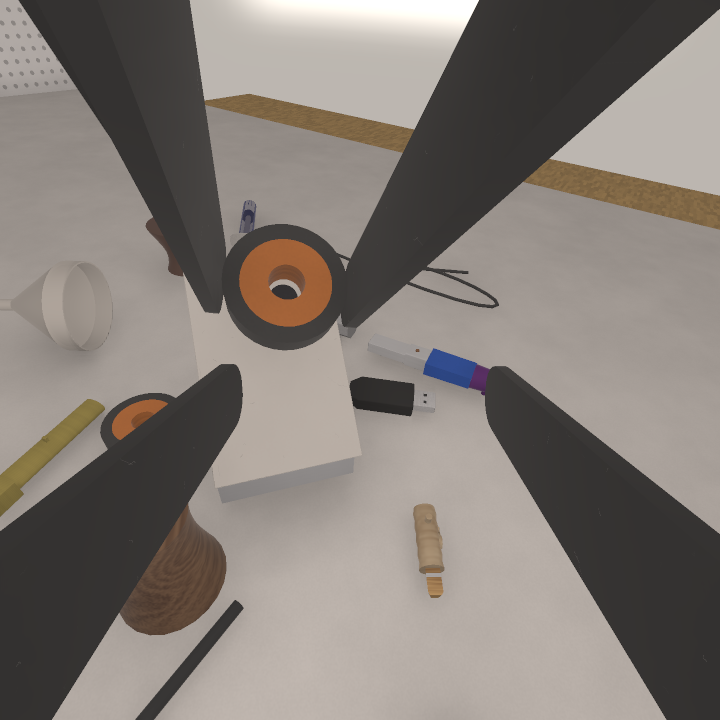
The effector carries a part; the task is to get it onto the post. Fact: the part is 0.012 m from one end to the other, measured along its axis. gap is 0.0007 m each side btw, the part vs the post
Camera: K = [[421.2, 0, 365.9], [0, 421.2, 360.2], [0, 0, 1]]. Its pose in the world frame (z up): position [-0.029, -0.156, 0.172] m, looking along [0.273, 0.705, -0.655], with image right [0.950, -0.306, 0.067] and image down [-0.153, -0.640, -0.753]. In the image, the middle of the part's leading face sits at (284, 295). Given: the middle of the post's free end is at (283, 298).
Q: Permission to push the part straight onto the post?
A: Yes. It's lined up and straight, so slide it straight on.
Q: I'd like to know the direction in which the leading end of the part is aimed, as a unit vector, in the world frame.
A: [0.00, 0.64, -0.77]
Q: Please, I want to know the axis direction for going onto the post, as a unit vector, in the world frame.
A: [0.00, 0.64, -0.77]
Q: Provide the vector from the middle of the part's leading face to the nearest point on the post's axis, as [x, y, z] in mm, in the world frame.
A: [0.1, 0.2, 0.2]
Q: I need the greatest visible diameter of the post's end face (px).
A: 29 px
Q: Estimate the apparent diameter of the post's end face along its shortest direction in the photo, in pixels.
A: 27 px
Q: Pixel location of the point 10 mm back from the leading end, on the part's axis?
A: (286, 284)
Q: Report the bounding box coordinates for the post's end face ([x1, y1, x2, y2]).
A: [269, 284, 297, 311]
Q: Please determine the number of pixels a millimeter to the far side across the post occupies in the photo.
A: 2.9
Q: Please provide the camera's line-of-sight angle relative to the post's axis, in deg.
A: 18°
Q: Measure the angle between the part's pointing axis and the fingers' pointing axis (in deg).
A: 0°
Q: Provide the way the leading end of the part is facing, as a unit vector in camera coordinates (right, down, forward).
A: [-0.25, 0.16, 0.95]
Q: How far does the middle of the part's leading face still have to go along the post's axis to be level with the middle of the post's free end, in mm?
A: 3.8 mm
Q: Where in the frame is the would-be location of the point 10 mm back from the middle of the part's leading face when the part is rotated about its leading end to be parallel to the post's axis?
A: (286, 284)
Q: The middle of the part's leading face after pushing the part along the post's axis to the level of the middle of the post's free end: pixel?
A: (283, 298)
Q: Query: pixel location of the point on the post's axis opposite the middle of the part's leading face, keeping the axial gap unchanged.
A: (284, 294)
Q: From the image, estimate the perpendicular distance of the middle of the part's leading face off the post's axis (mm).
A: 0.3 mm
